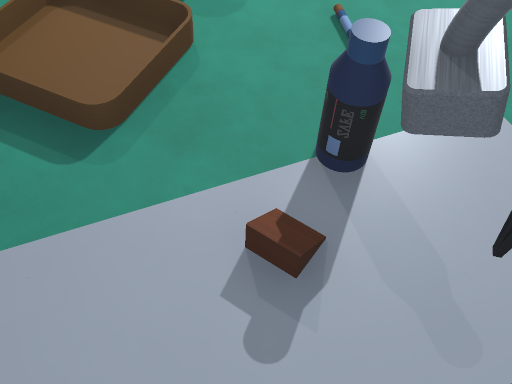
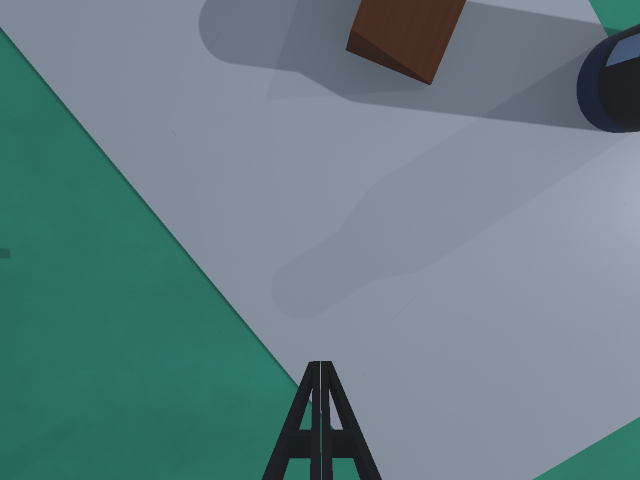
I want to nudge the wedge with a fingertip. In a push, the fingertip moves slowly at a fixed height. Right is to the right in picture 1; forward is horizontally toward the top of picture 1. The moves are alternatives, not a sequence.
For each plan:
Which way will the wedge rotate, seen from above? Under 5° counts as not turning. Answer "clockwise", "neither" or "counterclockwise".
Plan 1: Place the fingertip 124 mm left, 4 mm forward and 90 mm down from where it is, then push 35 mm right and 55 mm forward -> counterclockwise
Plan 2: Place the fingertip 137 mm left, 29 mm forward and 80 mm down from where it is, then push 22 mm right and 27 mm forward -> neither
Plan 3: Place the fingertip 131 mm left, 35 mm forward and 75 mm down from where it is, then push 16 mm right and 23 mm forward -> neither
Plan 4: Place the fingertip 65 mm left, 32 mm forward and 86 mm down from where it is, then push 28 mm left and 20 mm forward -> neither
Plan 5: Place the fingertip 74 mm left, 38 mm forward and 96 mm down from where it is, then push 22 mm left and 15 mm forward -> neither
